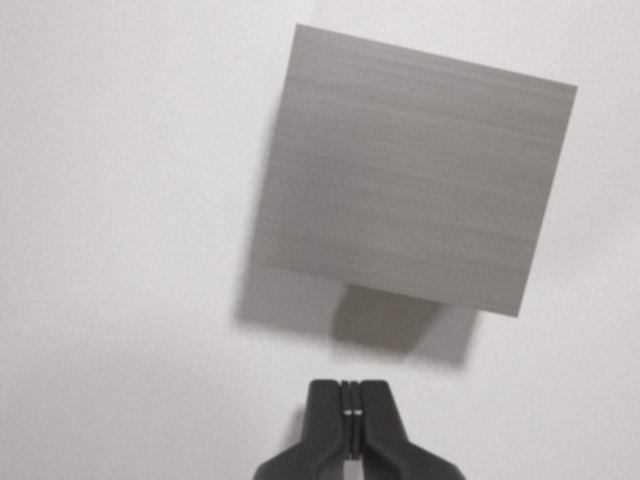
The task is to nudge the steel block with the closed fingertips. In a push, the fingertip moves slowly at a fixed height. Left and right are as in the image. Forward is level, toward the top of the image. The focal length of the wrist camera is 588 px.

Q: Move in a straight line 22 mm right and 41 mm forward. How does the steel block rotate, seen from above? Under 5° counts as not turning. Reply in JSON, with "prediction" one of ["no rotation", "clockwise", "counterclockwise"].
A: {"prediction": "counterclockwise"}

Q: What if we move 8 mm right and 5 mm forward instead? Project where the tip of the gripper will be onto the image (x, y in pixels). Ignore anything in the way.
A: (378, 384)

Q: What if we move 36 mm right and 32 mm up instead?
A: (527, 462)
